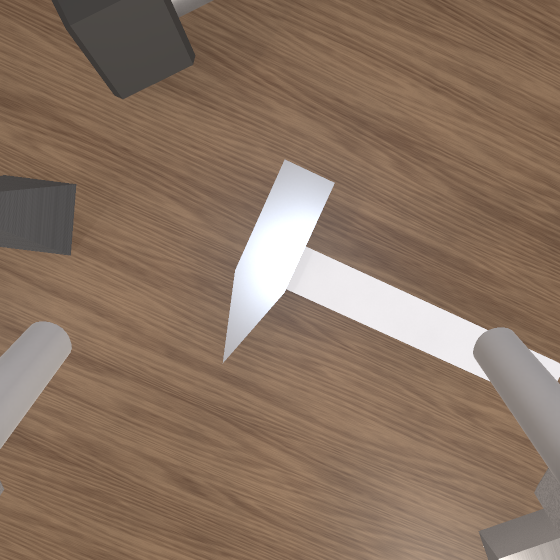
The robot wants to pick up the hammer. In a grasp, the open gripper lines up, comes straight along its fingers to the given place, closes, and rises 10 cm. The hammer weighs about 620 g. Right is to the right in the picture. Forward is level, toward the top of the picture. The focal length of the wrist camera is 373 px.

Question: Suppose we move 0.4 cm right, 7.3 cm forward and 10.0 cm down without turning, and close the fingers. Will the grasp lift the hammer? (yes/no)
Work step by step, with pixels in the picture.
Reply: Open fingertips: [181, 146] and [382, 150]
Their height above the table: 3.4 cm
Way in: clear.
Between the pads: nothing. They close 0.7 cm to the side of it.
Answer: no

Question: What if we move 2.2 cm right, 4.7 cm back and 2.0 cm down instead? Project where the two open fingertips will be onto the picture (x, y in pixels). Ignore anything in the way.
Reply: [182, 468] and [500, 470]
